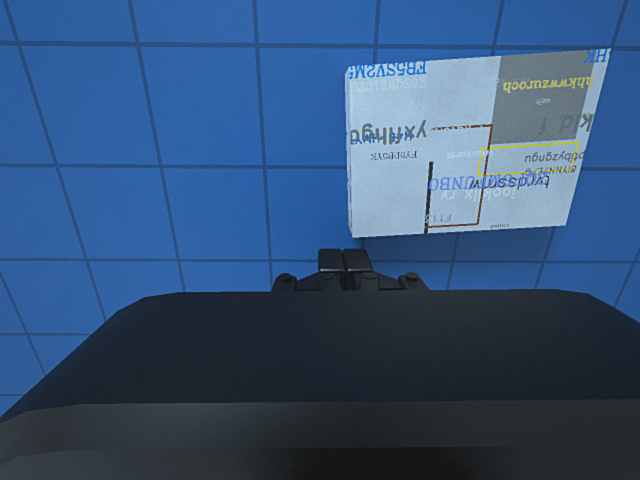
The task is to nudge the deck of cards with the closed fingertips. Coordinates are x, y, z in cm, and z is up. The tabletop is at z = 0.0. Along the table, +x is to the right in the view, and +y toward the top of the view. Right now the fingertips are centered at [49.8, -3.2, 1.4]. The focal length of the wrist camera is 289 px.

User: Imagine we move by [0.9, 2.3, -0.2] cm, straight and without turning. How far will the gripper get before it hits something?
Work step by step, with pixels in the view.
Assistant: Path of the gripper's tip: [341, 272] to [363, 223]
Height above the table: 1.4 cm to 1.2 cm
After 0.7 cm, a finger hits the deck of cards at [353, 237].
Answer: About 0.7 cm
